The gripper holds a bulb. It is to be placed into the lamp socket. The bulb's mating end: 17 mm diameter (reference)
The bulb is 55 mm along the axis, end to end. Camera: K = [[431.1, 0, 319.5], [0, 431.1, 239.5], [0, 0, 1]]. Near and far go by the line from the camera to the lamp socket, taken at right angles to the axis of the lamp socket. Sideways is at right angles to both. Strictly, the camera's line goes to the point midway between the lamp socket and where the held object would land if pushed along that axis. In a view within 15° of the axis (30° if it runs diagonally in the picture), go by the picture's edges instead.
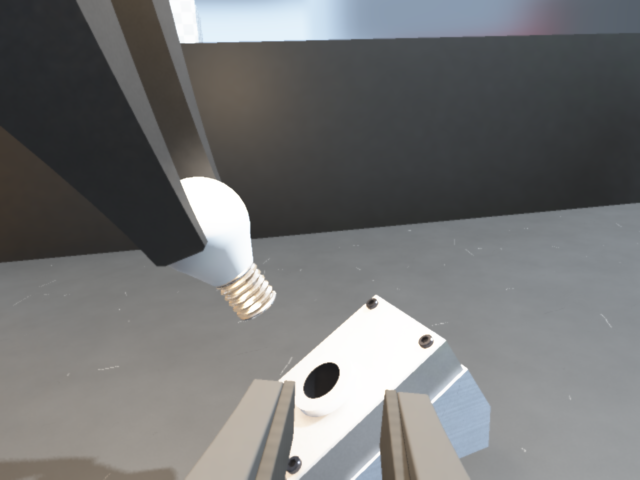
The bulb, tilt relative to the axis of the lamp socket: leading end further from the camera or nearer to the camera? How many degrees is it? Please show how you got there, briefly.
Leading end at (258, 306)
30 mm back along its center line: (212, 243)
If it were straight, that would be at (209, 248)
The difference has a component of 2.2 px further from the camera
At about 0.78 px/mm, that's 2.2 / 0.78 = 2.8 mm
Its tail end leans asin(2.8 / 30) = 5° that way, so its leading end points nearer to the camera
So: 5 deg nearer
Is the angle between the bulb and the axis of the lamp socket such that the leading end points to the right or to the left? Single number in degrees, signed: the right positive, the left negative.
-4
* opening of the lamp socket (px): (321, 379)
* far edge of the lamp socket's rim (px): (312, 369)
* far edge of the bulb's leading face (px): (254, 301)
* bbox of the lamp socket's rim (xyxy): [303, 361, 340, 398]
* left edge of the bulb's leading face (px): (242, 319)
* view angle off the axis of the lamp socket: 52 deg
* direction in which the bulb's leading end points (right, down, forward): [0.51, 0.80, 0.31]
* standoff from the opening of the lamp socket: 45.7 mm
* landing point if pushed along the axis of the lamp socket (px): (320, 380)
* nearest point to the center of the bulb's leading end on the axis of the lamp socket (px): (259, 306)
